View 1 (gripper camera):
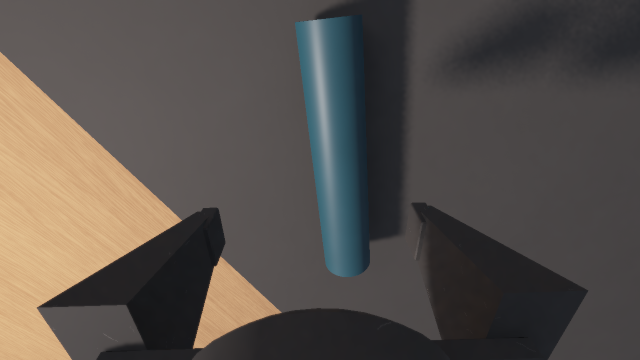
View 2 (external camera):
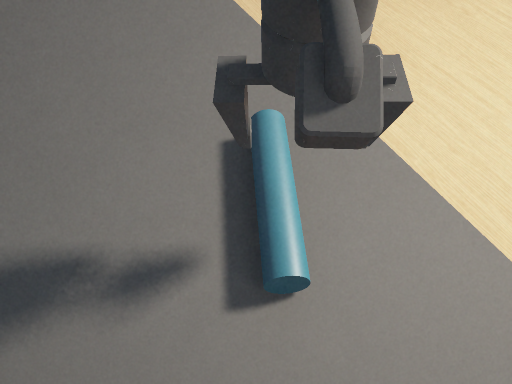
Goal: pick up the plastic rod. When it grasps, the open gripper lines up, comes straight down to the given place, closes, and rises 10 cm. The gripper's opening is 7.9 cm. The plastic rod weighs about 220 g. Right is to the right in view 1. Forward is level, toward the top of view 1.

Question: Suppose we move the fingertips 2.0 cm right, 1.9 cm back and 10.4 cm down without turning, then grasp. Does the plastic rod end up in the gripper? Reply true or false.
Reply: true
